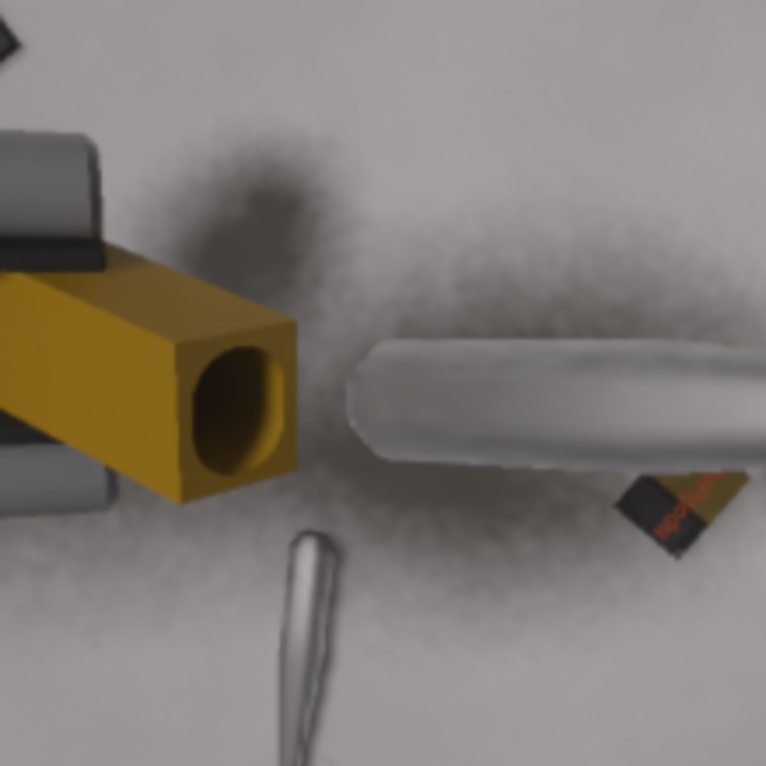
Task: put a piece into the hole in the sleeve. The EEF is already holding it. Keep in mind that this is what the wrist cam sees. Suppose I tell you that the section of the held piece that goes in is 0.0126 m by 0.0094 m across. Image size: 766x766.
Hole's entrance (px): (239, 411)
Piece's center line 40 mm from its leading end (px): (676, 407)
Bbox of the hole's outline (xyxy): [191, 345, 284, 474]
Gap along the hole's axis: 4.3 mm
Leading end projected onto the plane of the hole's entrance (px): (340, 387)
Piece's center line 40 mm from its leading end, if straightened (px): (658, 527)

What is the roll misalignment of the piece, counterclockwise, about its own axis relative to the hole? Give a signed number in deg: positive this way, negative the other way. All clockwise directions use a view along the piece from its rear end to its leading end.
-14.4

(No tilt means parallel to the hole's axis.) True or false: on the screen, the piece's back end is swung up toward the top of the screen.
True

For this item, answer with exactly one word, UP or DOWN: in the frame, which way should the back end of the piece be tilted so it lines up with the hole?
DOWN

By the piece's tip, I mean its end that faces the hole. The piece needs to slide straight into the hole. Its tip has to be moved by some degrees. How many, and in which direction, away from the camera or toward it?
5.1 degrees, toward the camera.

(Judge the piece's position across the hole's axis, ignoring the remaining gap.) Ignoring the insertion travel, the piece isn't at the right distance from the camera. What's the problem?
It's too far from the camera.
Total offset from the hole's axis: 12.4 mm
